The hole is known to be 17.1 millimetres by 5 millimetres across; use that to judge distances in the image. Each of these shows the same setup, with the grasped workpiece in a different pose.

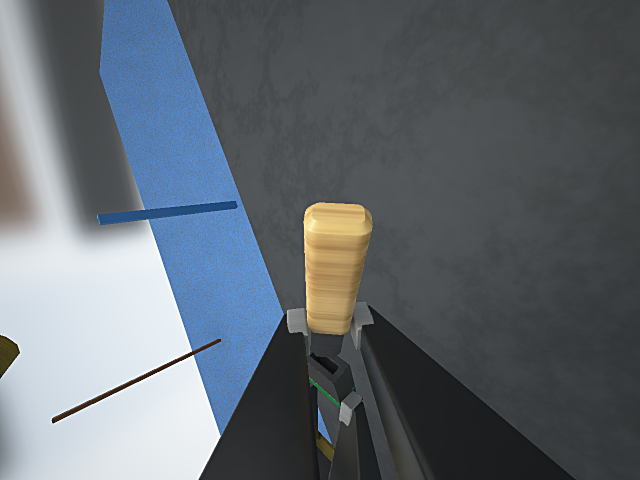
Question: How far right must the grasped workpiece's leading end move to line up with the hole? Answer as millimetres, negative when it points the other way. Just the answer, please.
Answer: -1.3
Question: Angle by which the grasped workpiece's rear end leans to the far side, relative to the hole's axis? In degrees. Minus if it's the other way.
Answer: -14

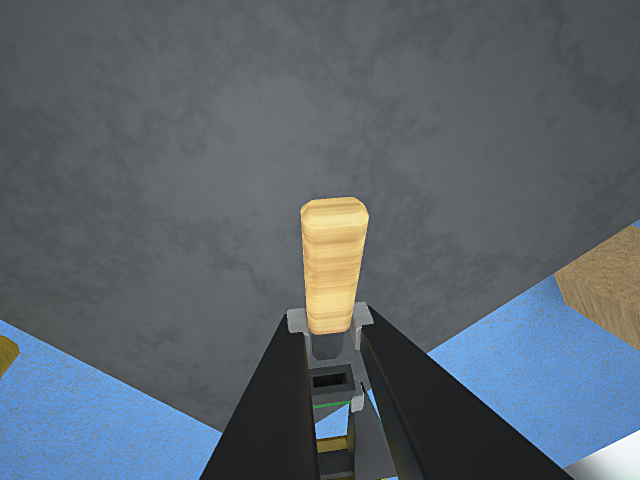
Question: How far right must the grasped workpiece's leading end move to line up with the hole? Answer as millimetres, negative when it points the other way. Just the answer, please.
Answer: 2.9
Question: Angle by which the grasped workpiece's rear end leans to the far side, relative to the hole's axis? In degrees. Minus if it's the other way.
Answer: 3

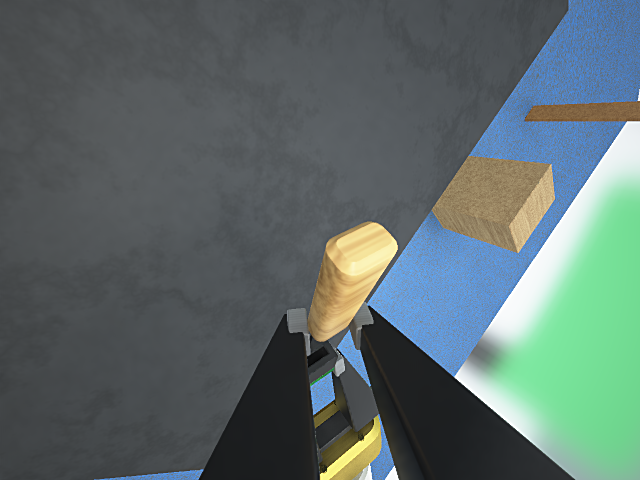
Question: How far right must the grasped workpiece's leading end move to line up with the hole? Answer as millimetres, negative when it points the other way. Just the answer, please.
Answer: -1.2
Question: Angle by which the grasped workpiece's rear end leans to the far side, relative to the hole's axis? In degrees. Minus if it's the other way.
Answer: -5

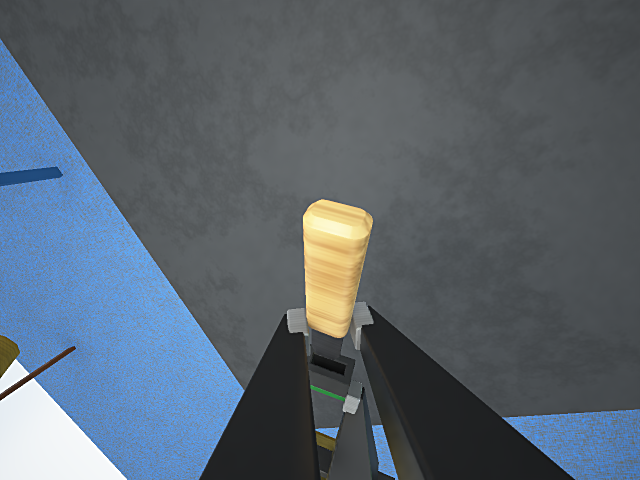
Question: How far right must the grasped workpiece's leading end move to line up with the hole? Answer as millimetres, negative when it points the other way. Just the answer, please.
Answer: 2.0
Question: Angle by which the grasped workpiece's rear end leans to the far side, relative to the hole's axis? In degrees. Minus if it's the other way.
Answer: 0

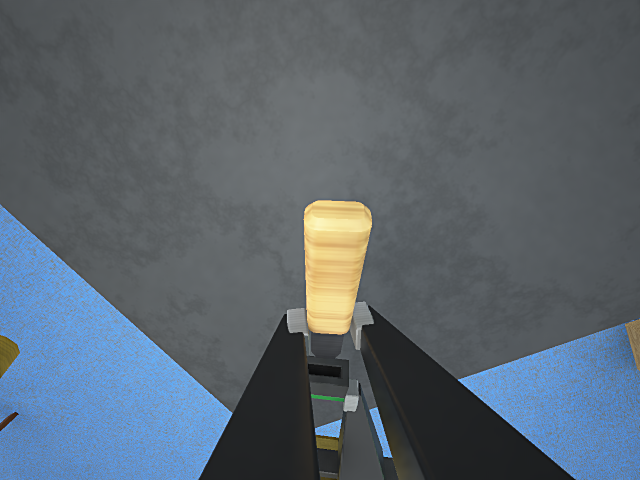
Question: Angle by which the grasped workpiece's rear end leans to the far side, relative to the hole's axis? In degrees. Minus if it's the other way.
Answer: 1

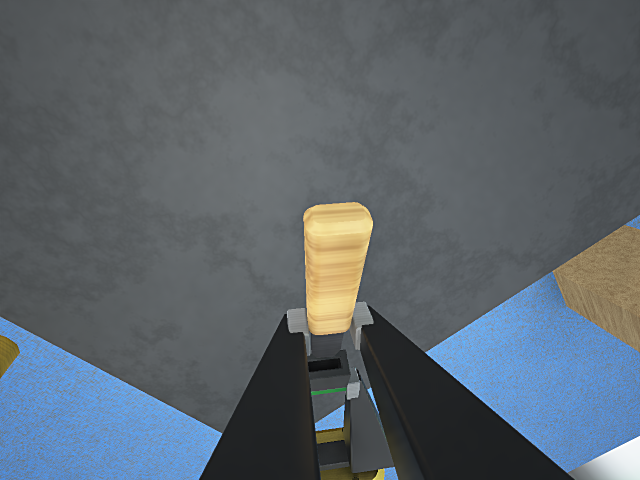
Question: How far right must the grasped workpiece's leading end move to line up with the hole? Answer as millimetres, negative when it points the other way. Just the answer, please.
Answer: 0.0
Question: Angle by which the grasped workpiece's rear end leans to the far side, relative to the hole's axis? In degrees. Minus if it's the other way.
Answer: 0

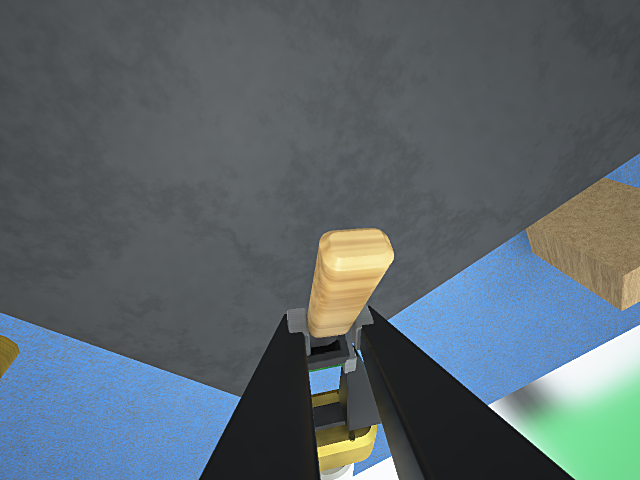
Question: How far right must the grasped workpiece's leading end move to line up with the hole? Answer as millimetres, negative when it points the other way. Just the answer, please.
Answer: 2.6
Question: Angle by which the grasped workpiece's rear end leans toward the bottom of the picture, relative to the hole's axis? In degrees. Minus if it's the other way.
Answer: -1

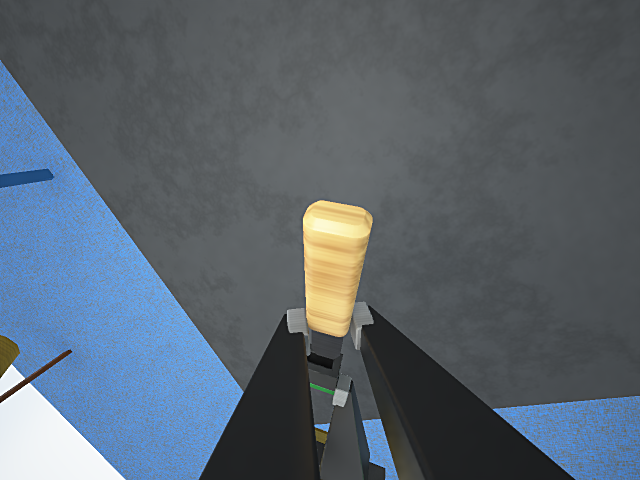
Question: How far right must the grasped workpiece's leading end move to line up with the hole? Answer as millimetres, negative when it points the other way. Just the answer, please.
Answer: -4.1
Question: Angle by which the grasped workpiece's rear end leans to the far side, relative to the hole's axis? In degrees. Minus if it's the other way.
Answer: 0
